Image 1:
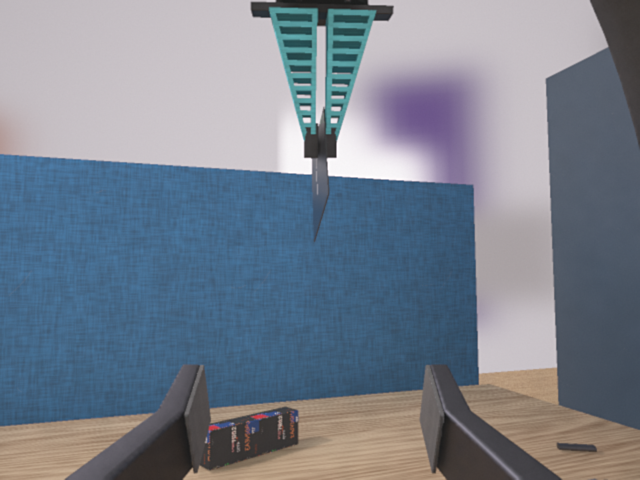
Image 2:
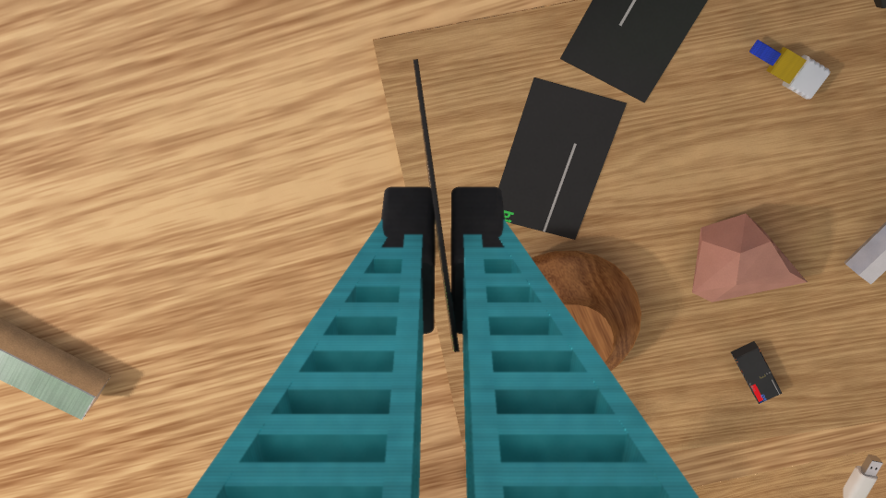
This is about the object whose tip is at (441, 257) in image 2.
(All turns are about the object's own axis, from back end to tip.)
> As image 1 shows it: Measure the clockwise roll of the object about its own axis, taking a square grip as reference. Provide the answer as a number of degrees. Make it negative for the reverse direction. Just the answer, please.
8.0

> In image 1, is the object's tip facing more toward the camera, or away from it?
toward
